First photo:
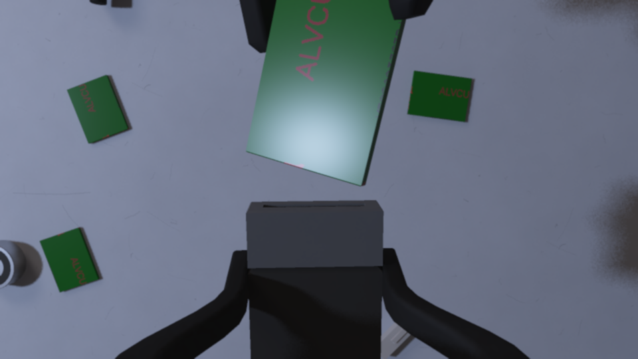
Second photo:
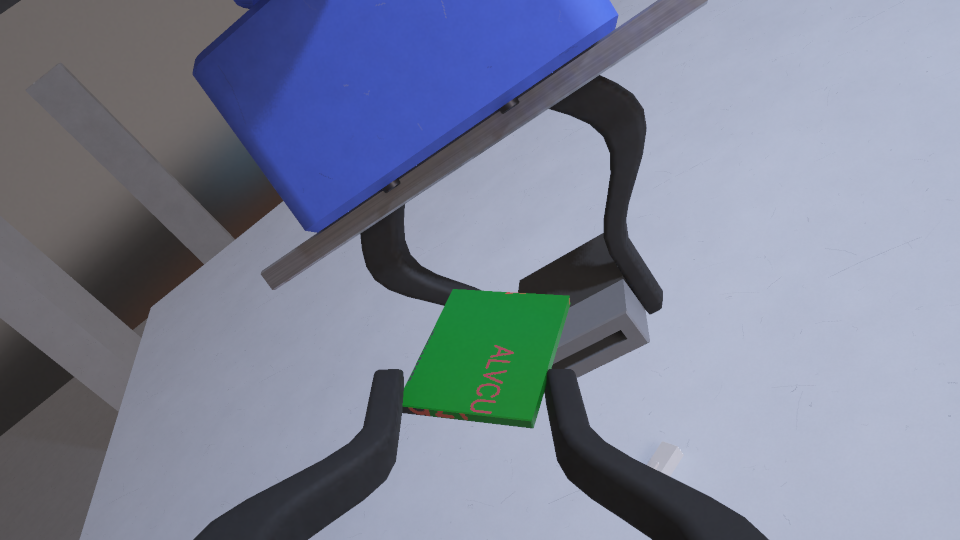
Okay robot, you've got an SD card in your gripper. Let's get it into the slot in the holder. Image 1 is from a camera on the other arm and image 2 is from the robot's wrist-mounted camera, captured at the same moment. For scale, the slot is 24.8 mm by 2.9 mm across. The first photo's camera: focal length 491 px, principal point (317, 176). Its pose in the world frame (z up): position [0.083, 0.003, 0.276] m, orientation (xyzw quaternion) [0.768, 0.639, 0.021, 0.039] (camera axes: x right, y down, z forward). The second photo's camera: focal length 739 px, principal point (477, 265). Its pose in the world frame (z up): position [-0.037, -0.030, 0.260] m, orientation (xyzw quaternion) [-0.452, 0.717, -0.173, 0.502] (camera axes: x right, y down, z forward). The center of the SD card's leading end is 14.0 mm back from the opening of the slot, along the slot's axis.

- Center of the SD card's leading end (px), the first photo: (302, 168)
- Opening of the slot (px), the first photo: (314, 205)
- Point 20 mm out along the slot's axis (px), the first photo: (313, 122)
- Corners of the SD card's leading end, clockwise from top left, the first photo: (245, 151), (251, 151), (365, 186), (360, 186)
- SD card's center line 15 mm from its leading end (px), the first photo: (321, 85)
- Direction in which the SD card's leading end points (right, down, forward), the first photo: [-0.22, 0.96, 0.15]
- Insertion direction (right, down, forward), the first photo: [0.01, 0.98, 0.18]
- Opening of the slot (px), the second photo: (577, 358)
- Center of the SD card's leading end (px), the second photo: (510, 295)
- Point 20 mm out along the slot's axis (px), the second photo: (577, 416)
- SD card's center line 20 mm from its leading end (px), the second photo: (482, 366)
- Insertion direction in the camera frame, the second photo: [0.12, -0.49, 0.86]
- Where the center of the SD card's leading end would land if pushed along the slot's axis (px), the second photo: (515, 261)
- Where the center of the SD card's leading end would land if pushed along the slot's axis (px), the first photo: (303, 242)
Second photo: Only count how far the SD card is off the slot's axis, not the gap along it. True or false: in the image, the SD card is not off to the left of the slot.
False
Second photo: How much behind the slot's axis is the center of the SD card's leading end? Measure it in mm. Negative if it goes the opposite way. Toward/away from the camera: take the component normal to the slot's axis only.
-24.3
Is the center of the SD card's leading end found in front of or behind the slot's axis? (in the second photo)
In front
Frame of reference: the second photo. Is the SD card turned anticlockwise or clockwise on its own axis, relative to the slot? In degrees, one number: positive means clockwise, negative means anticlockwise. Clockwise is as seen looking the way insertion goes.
29
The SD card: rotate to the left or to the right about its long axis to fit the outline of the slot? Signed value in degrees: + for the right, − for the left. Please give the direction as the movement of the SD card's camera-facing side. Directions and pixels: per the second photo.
-29
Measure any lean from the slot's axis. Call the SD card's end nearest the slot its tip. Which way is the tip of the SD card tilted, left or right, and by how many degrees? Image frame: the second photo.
Right, 10 degrees
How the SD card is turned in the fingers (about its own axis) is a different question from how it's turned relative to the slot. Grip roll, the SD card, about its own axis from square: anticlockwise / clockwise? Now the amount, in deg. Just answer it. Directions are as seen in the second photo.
11° anticlockwise
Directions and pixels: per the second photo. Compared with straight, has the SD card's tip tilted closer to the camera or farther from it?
Closer to the camera.
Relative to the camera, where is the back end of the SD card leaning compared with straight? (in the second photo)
Away from the camera
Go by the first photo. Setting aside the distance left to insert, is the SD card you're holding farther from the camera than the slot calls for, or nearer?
Nearer
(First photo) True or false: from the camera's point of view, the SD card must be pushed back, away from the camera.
True
